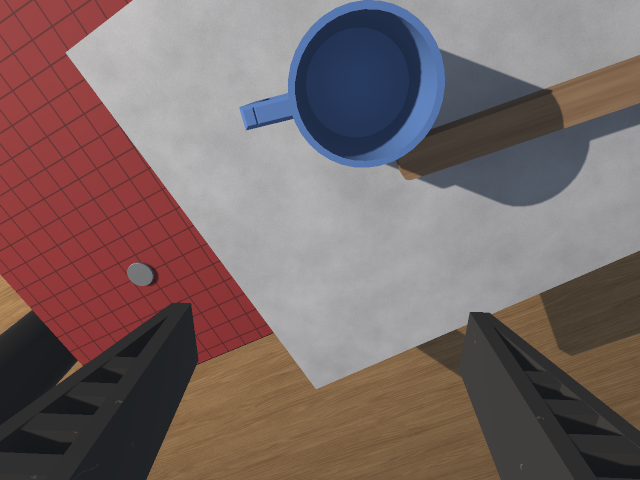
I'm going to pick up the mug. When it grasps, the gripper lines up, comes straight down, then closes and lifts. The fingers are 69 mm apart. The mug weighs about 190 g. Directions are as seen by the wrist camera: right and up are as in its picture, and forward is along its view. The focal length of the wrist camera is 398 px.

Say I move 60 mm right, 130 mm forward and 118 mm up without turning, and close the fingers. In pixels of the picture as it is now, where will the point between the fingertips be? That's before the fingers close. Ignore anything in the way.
(426, 80)

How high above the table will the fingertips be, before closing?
32 mm

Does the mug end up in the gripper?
Yes

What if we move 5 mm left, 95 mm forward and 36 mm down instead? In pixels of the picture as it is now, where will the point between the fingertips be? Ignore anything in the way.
(314, 364)

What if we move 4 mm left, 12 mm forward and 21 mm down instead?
(315, 399)

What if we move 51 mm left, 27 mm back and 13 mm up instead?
(58, 304)

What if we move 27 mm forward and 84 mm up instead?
(326, 56)

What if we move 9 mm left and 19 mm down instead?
(293, 410)

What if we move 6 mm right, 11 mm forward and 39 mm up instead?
(347, 190)
